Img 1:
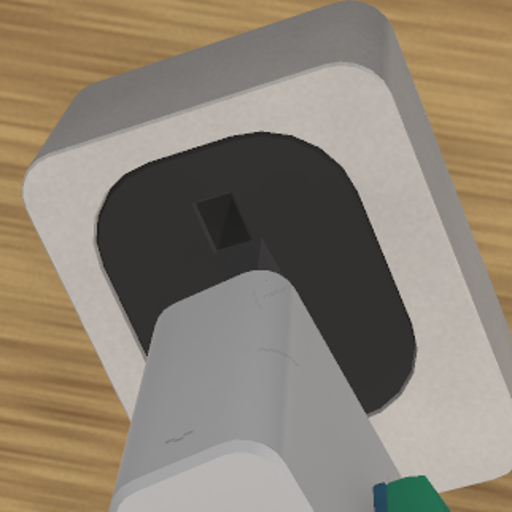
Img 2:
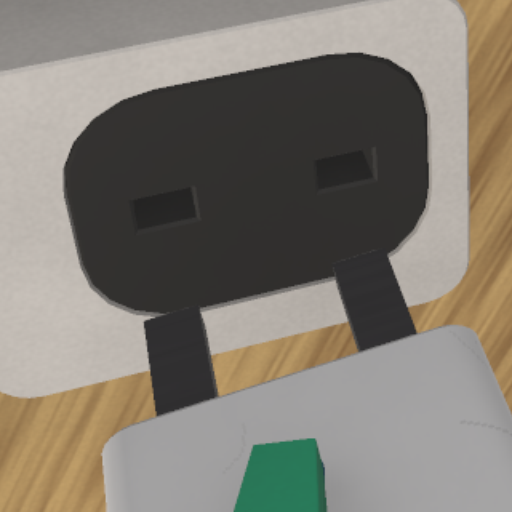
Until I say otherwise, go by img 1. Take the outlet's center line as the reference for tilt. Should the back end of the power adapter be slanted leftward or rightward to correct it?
It should be slanted leftward.
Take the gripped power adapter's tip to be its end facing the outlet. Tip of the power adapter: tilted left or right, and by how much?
Left by 3.2°
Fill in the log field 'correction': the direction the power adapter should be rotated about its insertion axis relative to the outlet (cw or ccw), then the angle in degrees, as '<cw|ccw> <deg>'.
cw 5.6
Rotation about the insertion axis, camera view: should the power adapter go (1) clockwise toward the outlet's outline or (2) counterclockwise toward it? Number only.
1
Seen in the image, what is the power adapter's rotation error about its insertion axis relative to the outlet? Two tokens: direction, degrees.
anticlockwise 5.6
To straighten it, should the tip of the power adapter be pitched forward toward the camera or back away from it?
The tip should be pitched forward toward the camera.
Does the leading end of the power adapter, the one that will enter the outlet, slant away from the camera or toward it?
away
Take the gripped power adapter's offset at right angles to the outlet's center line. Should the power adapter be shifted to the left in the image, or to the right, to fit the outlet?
It should be shifted to the left.
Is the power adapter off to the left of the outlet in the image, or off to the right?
It's off to the right.
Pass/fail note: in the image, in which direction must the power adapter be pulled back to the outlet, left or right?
Left
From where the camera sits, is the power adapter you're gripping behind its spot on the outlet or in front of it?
In front
